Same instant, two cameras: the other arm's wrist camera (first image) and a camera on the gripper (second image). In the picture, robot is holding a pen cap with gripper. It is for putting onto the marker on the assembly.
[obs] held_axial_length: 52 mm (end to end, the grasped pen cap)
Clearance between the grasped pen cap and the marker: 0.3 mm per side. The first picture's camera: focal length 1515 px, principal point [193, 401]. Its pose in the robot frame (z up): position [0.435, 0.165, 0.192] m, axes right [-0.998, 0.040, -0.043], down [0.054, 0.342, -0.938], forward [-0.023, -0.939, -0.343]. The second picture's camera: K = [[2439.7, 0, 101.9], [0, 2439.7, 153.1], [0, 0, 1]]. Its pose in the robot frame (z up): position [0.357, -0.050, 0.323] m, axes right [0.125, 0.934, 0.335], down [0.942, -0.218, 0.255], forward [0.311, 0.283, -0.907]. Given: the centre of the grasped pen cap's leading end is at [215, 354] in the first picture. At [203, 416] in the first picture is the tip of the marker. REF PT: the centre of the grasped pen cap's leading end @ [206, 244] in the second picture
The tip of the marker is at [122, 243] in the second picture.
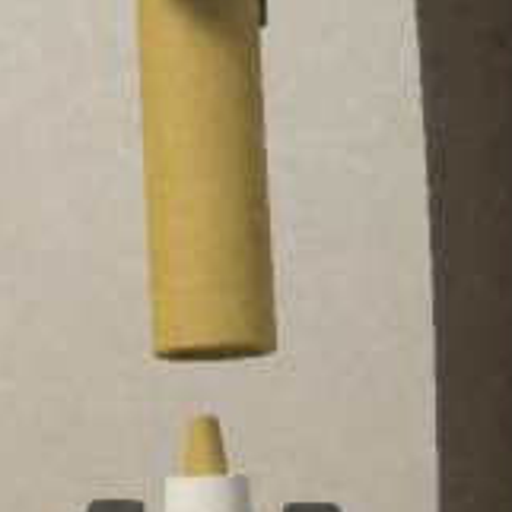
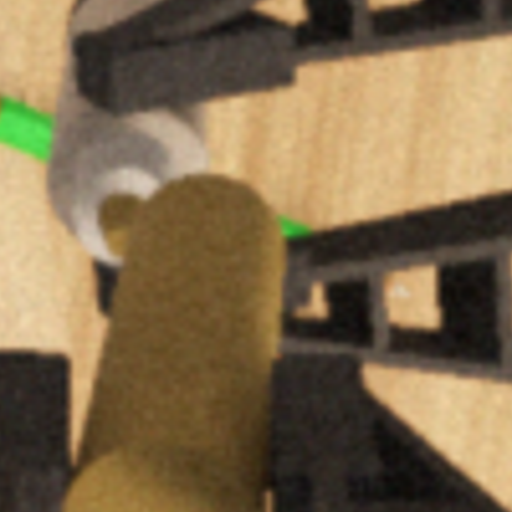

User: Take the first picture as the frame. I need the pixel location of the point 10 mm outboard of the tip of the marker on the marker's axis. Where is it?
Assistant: [198, 325]
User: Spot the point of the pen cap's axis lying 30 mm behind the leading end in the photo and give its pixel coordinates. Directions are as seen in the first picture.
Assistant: [200, 76]
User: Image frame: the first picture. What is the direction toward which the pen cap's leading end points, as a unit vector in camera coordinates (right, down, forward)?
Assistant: [0.05, 0.99, -0.09]
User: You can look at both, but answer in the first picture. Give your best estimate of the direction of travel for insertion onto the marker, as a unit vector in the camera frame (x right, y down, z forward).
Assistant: [0.05, 1.00, -0.03]
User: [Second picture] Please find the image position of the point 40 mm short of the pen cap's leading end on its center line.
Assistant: [174, 451]
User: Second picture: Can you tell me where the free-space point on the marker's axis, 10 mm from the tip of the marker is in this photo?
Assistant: [119, 286]
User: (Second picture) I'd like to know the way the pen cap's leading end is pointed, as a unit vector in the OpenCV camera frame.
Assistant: [0.10, -0.32, 0.94]
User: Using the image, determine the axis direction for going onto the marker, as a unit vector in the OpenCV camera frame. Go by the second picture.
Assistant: [0.03, -0.32, 0.95]
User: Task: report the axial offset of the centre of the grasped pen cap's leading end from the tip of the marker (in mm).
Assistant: 6.3 mm
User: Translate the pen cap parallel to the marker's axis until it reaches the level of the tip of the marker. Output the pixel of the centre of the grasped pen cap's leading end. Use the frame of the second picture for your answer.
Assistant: [205, 219]
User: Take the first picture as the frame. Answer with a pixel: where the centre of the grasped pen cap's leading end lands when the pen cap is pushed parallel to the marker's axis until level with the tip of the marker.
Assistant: [218, 414]
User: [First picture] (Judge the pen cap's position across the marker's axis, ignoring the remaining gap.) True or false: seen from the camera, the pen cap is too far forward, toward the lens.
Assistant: True
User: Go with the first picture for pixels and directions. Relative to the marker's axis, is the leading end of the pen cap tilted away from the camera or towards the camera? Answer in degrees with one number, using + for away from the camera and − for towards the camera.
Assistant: -4
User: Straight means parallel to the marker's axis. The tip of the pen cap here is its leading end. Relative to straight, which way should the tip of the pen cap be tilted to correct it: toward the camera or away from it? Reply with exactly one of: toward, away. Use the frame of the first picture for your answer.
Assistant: away
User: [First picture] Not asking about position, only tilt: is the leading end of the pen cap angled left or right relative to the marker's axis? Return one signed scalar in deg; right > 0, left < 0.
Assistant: 0
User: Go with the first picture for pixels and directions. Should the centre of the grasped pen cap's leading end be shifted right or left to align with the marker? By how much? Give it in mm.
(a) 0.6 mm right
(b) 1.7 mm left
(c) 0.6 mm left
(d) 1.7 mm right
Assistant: b
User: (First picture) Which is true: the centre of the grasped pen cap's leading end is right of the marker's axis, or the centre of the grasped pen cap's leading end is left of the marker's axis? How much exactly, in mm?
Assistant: Right, 1.7 mm
